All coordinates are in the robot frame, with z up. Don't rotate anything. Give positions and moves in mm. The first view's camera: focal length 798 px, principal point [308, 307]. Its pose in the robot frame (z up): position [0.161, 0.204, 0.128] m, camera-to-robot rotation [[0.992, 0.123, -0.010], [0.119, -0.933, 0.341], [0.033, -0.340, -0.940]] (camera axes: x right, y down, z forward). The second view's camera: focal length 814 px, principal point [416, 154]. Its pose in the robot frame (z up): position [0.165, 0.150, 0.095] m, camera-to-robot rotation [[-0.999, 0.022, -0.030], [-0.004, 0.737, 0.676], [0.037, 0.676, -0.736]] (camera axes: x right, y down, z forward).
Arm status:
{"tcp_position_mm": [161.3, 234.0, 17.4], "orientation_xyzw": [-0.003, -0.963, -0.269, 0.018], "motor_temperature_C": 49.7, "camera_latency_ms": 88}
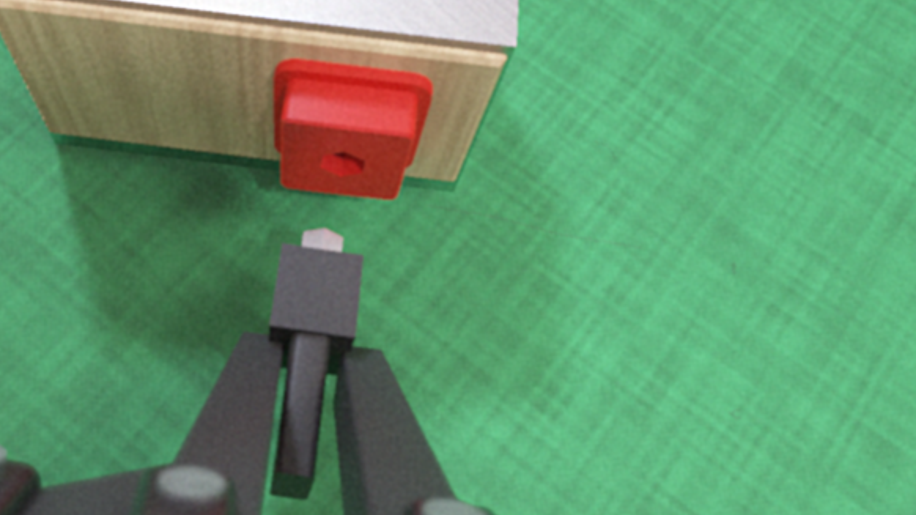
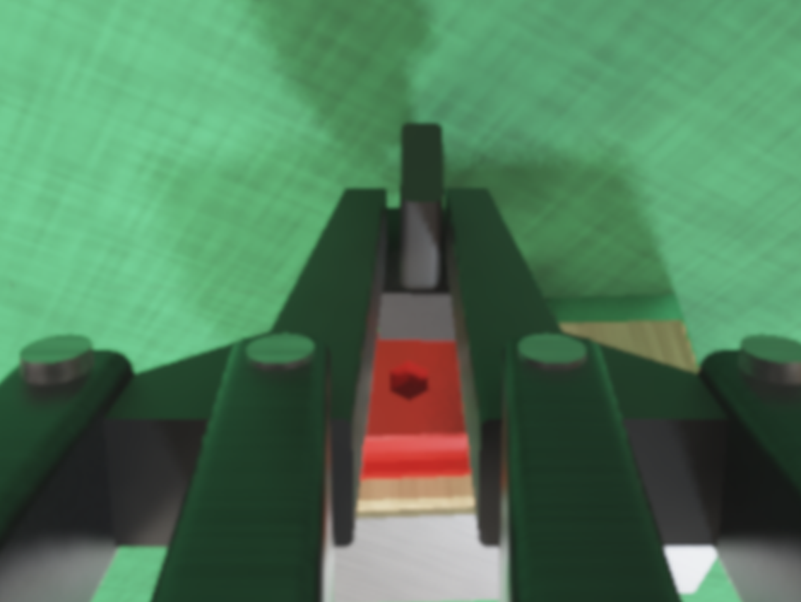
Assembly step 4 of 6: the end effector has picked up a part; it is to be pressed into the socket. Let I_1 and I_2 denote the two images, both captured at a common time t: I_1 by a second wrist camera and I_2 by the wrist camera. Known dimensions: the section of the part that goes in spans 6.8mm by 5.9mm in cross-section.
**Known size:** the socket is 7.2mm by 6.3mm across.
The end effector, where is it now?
[161.3, 234.0, 17.4]
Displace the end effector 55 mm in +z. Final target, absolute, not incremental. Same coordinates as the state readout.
[161.3, 234.0, 72.4]
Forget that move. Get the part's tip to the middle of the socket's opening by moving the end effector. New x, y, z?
[162.9, 244.4, 22.2]
